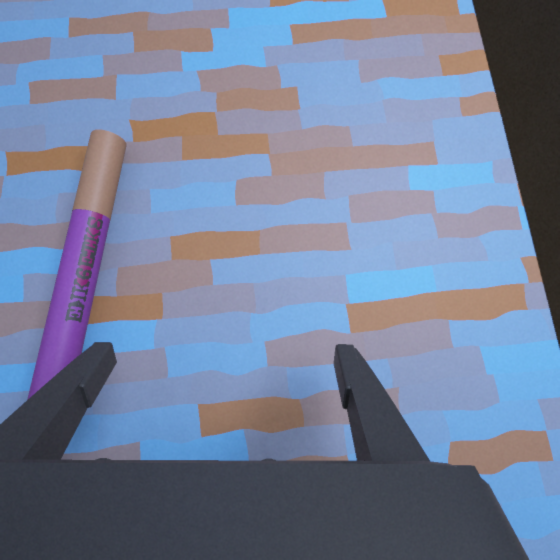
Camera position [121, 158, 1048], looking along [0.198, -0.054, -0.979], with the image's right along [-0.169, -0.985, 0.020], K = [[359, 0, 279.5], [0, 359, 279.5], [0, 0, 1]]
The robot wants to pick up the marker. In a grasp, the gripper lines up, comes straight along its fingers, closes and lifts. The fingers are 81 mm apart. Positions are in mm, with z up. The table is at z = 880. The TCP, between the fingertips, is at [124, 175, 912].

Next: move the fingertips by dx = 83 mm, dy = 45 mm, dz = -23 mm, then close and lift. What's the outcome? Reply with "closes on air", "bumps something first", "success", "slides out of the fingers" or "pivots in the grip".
success

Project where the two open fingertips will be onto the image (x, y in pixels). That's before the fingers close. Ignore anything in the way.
[24, 191] and [197, 194]

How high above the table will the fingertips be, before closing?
9 mm

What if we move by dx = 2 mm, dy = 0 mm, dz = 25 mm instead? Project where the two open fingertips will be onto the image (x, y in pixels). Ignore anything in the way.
[79, 343] and [346, 346]

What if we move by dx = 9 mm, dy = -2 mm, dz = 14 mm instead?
[102, 324] and [342, 327]

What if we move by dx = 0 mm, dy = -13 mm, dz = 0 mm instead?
[151, 346] and [369, 348]
